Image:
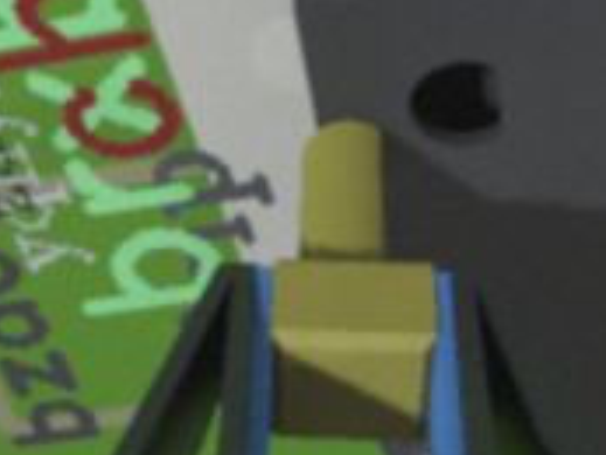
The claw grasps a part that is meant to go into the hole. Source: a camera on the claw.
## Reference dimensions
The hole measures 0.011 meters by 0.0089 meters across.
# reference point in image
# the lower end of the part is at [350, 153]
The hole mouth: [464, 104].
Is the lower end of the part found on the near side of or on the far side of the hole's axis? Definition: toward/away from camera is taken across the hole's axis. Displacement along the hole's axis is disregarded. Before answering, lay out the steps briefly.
Tip at [350, 153], hole at [464, 104]
Gap along the axis ≈ 0.2 mm
Pushed straight in, it lands at [350, 152]
Its miss has a component of 42.8 px to the far side
Scale that way ≈ 7.52 px/mm
Offset = 42.8 / 7.52 = 5.7 mm
So: Far side
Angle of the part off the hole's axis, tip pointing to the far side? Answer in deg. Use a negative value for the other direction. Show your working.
If it were straight, the part would be seen about 44° from end-on
It's seen about 44° from end-on
Its tail end leans 44 - 44 = 0°
So: 0
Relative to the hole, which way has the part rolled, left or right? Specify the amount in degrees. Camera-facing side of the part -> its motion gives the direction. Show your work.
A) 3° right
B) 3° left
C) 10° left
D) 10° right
Across its tip, its midline runs from [318, 152] to [381, 154]
Matched to the hole, that would run from [318, 156] to [381, 150]
So it's rolled about 10° right
So: D
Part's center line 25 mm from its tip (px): [351, 359]
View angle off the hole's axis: 42°
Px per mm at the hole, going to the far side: 7.7
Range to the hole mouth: 14.1 cm
